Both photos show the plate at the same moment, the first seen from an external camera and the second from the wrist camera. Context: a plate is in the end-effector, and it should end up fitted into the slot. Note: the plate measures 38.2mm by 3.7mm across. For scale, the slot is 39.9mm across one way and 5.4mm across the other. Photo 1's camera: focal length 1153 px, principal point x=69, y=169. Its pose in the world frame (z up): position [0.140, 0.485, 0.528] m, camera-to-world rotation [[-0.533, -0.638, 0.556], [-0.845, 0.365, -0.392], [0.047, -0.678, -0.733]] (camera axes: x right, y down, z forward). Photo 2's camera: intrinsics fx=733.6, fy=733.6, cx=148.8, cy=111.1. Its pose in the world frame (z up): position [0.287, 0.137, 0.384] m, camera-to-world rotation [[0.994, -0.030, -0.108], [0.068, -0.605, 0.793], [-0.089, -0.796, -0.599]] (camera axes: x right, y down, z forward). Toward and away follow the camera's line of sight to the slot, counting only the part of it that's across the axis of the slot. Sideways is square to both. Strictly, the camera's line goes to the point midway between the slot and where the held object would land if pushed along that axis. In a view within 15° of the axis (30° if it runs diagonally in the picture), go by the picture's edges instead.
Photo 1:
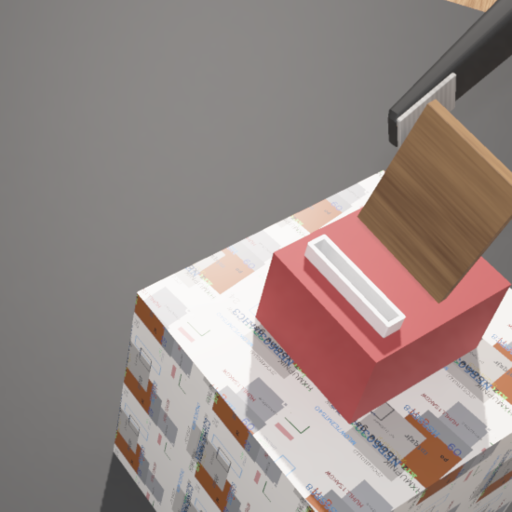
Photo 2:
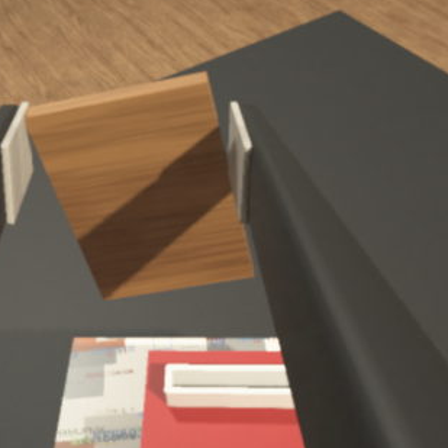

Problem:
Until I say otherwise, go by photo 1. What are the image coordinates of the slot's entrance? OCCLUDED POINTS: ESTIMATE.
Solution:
x=355, y=279
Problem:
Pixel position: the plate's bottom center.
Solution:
x=400, y=257
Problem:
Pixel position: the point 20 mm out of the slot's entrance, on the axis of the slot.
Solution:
x=368, y=243
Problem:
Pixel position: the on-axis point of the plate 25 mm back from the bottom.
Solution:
x=430, y=214
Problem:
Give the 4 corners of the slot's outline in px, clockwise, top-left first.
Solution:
x=313, y=244, x=324, y=238, x=399, y=315, x=388, y=322
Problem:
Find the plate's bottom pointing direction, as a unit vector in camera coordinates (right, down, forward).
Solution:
[-0.14, 0.58, 0.80]
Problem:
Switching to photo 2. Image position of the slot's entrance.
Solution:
x=244, y=379
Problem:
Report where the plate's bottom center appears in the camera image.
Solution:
x=177, y=283
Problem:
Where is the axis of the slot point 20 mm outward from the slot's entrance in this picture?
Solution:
x=244, y=333
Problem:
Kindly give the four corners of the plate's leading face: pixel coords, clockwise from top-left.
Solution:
x=104, y=289, x=252, y=265, x=254, y=277, x=103, y=300
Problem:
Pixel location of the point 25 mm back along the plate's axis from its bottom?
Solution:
x=154, y=214
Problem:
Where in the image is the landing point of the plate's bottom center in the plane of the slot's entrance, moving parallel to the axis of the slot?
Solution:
x=185, y=362
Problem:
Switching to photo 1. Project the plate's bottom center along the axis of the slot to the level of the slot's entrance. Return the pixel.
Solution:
x=375, y=317
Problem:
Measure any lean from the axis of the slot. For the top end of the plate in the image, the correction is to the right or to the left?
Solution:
left
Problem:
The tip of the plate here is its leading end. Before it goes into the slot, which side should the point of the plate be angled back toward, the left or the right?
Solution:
It should be angled back toward the right.
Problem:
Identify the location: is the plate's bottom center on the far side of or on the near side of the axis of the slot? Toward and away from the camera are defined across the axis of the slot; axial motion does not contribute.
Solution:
Near side
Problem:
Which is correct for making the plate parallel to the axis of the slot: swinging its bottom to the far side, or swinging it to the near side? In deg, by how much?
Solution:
4° to the near side
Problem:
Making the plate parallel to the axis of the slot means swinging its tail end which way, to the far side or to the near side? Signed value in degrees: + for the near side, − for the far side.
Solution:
-4
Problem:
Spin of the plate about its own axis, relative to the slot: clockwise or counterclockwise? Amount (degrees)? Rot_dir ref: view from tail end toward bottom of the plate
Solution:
4° counterclockwise
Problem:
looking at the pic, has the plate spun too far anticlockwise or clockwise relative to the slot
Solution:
anticlockwise
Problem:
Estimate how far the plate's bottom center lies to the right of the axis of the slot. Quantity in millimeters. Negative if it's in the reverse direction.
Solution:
11.1
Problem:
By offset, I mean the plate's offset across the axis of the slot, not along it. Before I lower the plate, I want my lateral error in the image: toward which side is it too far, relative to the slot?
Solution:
The right.
